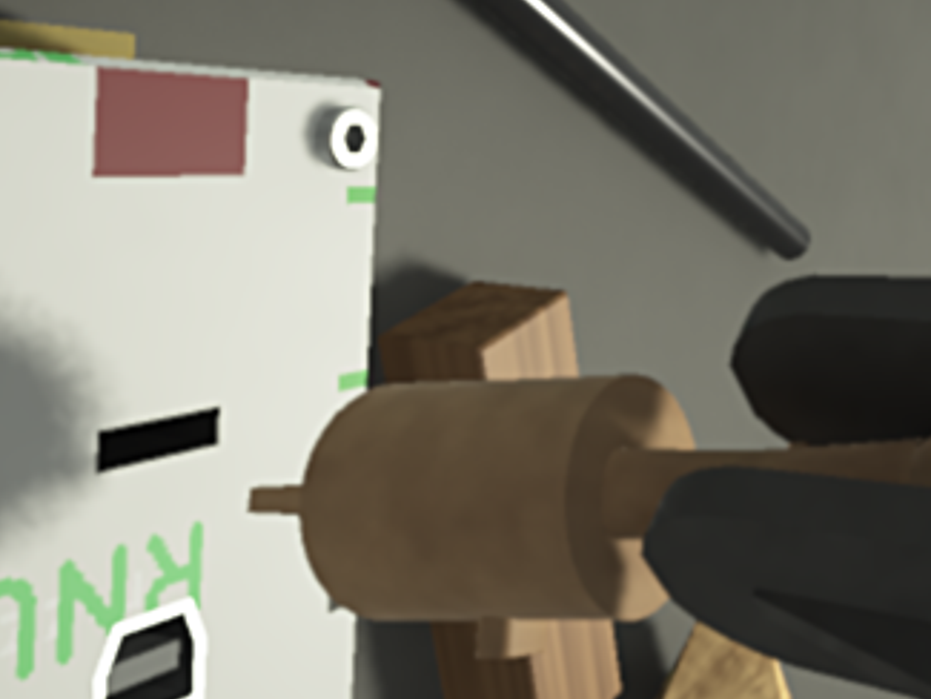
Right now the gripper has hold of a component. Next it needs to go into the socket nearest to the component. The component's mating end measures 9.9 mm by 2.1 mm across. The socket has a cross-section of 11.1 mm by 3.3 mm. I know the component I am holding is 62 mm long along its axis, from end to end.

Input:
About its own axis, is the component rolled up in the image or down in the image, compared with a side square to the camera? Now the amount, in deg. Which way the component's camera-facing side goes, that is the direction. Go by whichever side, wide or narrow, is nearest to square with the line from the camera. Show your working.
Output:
Across its tip, its midline runs from [284, 513] to [287, 490]
Square to the camera, that would run from [285, 513] to [287, 490]
So it's rolled about 2° up in the image
=> 2° up
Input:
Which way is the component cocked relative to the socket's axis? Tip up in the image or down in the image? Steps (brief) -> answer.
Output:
Tip at [286, 502]
30 mm back along its center line: [642, 494]
If it were straight, that would be at [618, 564]
The difference has a component of 73.0 px up in the image
At about 14.59 px/mm, that's 73.0 / 14.59 = 5.0 mm
Its tail end leans asin(5.0 / 30) = 10° that way, so its tip points down in the image
=> down
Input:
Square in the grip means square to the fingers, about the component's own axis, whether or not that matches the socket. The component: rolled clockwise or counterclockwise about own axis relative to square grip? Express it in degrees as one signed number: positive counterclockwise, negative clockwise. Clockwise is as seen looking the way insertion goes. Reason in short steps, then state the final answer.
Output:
Across its tip, its midline runs from [284, 513] to [287, 490]
Square in the fingers, that would run from [281, 512] to [291, 492]
So it's rolled about 30° counterclockwise
=> 30
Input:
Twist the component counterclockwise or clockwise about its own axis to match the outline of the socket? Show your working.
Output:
Across its tip, its midline runs from [284, 513] to [287, 490]
Matched to the socket, that would run from [286, 513] to [285, 490]
So it's rolled about 15° clockwise
=> counterclockwise
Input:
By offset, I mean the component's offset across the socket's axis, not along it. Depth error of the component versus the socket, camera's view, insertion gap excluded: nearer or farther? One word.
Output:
farther
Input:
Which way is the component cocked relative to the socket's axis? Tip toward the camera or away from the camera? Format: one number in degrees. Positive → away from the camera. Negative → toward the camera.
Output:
-4
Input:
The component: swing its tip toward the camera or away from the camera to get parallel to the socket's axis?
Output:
away
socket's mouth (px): [161, 438]
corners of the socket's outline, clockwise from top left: [97, 430], [220, 405], [218, 445], [95, 474]
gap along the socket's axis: 11.7 mm
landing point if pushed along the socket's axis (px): [173, 480]
